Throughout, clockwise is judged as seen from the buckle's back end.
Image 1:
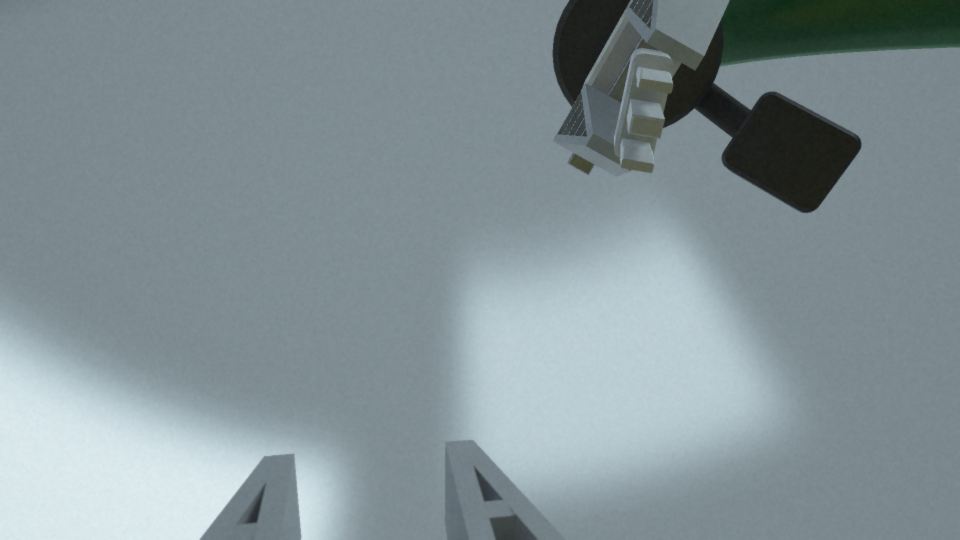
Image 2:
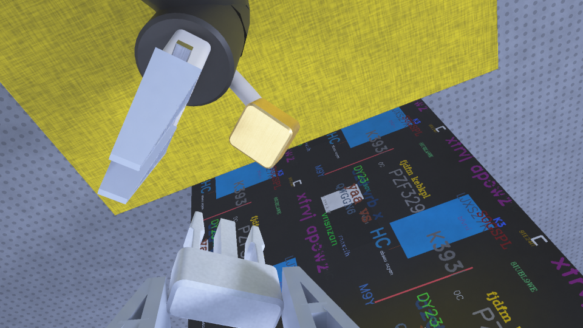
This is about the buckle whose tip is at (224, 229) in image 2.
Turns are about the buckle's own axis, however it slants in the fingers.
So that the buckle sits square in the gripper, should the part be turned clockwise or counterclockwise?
counterclockwise
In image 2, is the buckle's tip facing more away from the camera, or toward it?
away
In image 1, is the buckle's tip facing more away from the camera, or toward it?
toward
